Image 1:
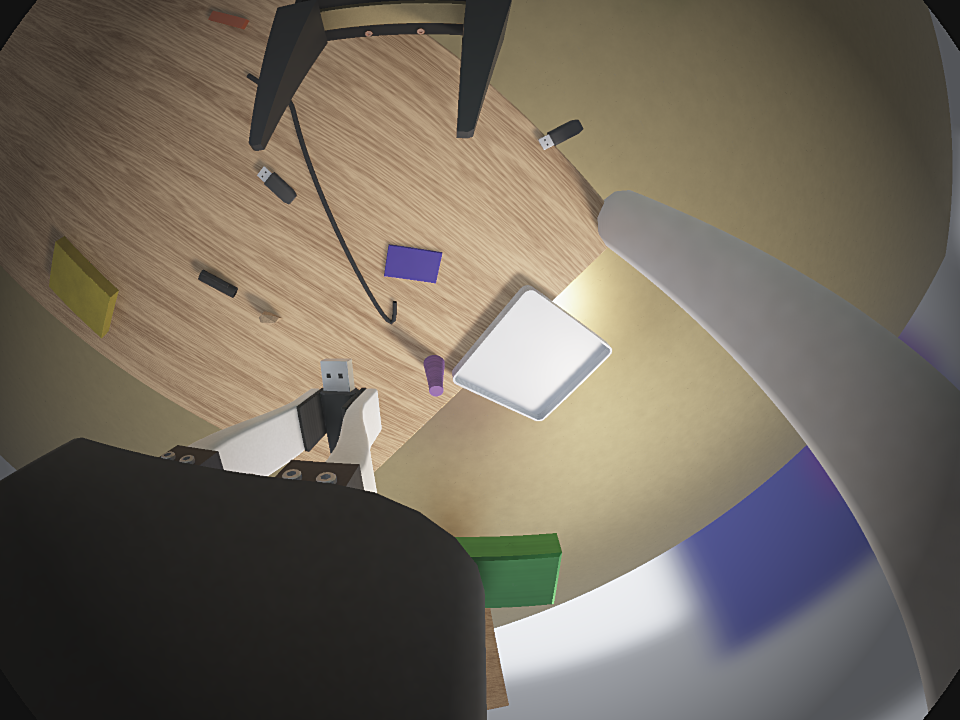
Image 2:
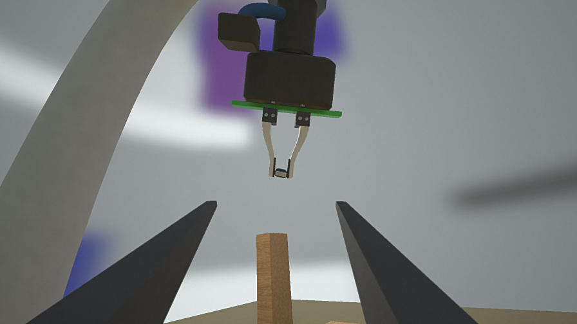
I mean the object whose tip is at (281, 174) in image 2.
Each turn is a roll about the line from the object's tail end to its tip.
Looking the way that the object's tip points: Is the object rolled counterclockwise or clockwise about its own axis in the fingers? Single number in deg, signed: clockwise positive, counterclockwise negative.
-7
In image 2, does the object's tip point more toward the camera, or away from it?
toward
